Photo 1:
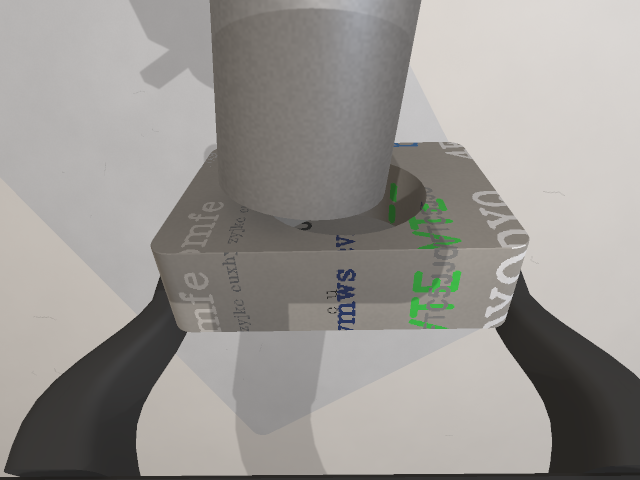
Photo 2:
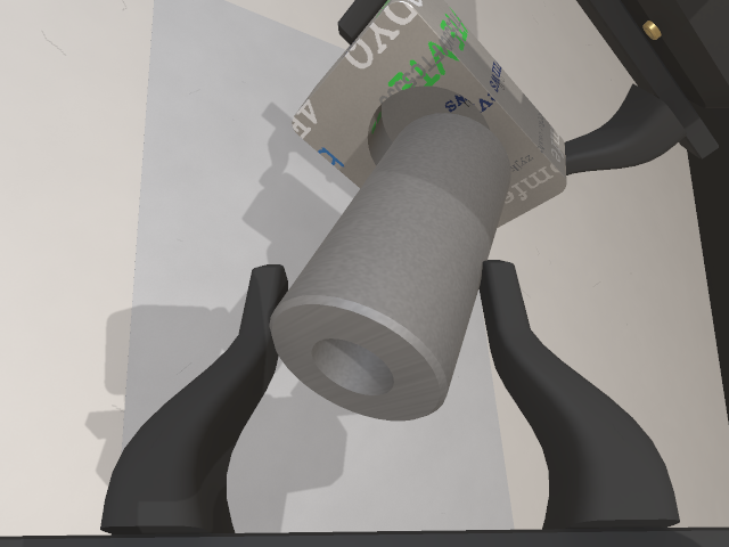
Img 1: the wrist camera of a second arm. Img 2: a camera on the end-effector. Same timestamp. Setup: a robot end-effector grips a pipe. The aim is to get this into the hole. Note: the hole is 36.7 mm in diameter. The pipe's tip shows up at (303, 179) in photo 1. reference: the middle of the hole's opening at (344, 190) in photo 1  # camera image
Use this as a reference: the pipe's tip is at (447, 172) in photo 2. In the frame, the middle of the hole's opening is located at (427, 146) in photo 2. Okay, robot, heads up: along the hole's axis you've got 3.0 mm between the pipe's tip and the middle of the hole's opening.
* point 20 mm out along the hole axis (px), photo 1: (343, 100)
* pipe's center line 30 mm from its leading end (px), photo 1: (314, 28)
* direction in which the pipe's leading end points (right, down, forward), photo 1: [-0.10, 0.85, 0.52]
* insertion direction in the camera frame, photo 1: [0.02, 0.83, 0.55]
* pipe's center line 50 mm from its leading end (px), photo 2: (391, 288)
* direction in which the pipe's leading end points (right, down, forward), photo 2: [0.36, -0.65, 0.67]
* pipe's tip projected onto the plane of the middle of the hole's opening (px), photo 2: (449, 166)
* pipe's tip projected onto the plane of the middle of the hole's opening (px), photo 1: (304, 191)

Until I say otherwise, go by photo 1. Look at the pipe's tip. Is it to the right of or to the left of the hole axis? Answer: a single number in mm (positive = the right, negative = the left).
-9.0

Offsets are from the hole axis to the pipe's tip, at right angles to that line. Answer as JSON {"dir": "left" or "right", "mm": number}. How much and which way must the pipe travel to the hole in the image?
{"dir": "right", "mm": 9.0}

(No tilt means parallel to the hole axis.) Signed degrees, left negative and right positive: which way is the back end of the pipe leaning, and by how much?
+7°

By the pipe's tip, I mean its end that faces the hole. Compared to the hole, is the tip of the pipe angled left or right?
Left.

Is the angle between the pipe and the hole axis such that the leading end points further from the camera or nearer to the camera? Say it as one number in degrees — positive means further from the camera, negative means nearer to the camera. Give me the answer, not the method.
-2

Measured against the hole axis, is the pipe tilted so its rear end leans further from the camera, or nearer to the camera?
further

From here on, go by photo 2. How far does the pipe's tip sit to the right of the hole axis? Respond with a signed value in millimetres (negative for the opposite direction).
7.6

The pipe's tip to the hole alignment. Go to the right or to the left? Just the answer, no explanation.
left

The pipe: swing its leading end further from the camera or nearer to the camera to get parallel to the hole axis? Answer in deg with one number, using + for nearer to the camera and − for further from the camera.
2

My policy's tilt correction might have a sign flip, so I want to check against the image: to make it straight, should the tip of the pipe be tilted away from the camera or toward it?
The tip should be tilted toward the camera.
